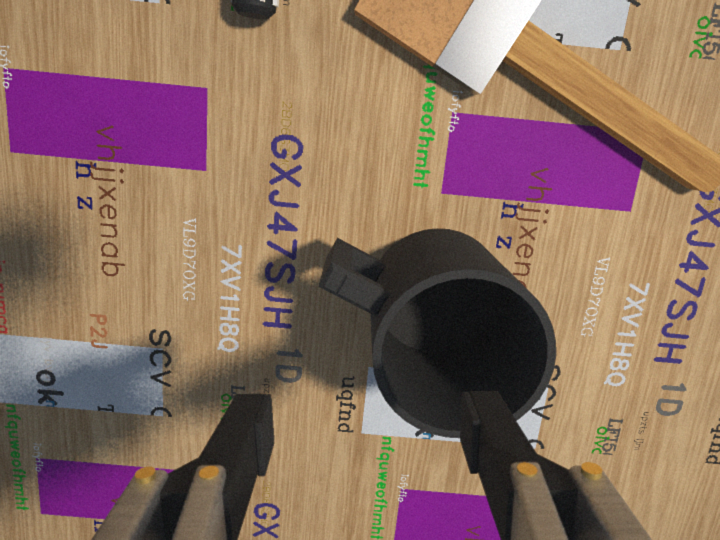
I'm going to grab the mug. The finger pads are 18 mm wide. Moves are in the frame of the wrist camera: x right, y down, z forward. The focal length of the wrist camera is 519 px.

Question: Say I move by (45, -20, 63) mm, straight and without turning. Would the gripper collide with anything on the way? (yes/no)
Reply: yes

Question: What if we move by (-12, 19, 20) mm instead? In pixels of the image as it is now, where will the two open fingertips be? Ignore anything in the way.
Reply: (248, 456) and (415, 454)

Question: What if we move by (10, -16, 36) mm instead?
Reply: (315, 350) and (469, 348)

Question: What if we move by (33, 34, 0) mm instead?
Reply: (376, 525) and (564, 523)

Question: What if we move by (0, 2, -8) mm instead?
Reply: (268, 434) and (466, 431)
